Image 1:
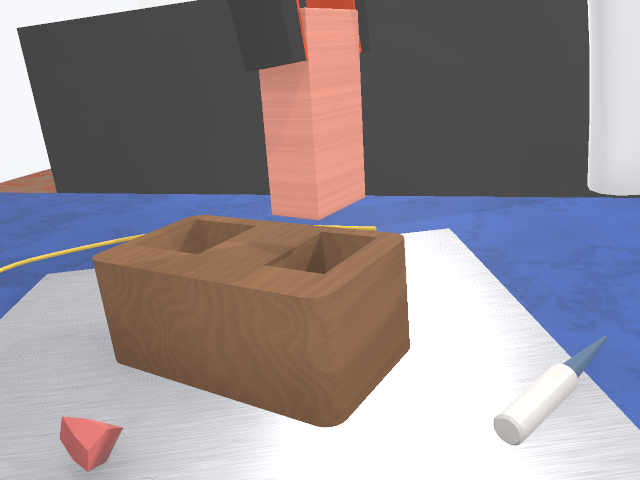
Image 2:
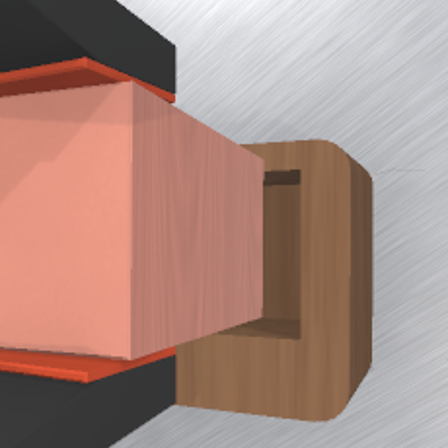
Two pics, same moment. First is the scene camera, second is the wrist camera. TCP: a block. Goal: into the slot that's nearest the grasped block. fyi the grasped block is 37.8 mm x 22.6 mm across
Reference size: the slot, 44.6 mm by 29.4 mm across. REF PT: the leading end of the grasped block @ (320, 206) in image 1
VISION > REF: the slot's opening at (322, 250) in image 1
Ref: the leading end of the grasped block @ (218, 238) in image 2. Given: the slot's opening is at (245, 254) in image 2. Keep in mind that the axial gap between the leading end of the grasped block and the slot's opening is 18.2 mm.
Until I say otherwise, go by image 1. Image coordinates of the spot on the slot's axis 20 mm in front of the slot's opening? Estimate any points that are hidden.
(318, 205)

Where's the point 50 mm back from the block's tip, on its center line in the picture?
(312, 84)

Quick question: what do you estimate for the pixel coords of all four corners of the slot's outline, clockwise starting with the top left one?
(263, 265), (321, 231), (377, 237), (324, 274)

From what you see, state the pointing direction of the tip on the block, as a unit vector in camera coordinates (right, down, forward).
[0.07, 0.95, 0.30]

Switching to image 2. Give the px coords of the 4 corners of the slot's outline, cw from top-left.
(194, 174), (301, 169), (300, 339), (194, 332)

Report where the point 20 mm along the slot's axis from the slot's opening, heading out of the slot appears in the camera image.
(222, 255)

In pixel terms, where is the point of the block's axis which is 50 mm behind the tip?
(135, 229)

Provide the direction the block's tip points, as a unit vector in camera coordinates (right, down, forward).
[0.44, 0.01, 0.90]

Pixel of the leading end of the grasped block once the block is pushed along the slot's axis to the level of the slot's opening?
(239, 238)

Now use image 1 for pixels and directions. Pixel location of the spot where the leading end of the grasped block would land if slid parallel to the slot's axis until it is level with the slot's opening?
(324, 247)

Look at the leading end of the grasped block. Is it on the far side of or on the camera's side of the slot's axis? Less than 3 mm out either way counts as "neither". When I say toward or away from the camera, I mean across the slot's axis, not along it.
far side

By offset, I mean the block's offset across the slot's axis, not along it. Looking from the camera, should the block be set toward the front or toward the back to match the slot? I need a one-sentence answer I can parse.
It should be set toward the front.

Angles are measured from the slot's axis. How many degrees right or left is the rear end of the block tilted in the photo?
2° right.

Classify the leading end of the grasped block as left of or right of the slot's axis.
right

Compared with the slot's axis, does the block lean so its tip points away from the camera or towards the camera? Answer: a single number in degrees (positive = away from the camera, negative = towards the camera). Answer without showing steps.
-1

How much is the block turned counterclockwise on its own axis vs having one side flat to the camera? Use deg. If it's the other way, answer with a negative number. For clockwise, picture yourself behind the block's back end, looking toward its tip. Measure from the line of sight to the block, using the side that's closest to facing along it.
-33

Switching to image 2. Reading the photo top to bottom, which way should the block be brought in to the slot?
Toward the bottom

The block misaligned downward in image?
No
